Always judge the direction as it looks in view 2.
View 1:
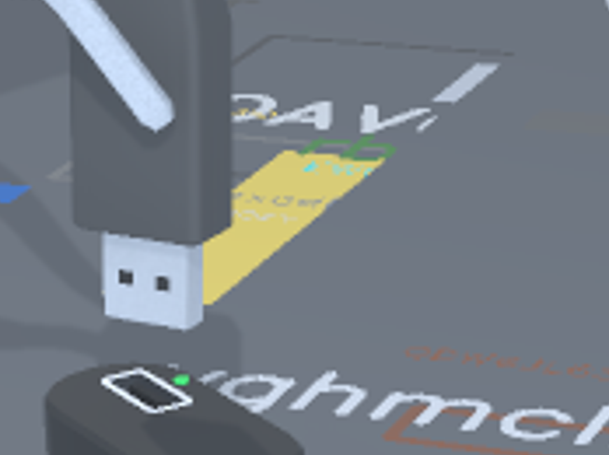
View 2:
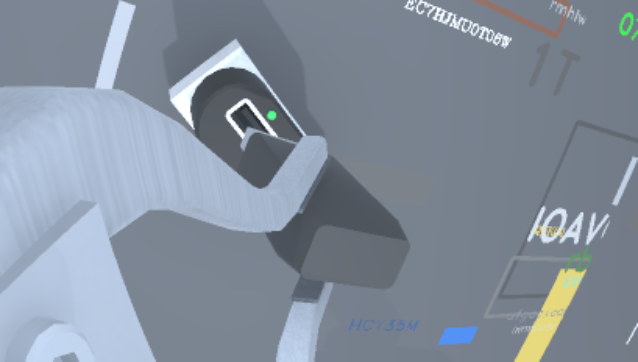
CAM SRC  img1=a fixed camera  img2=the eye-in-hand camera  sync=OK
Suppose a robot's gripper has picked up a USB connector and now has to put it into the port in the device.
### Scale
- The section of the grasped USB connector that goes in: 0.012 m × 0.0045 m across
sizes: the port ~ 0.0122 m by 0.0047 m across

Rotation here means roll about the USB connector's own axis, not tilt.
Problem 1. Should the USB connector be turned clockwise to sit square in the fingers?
no
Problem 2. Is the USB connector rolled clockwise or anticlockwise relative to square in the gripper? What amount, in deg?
29° clockwise
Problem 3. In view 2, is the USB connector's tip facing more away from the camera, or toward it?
away
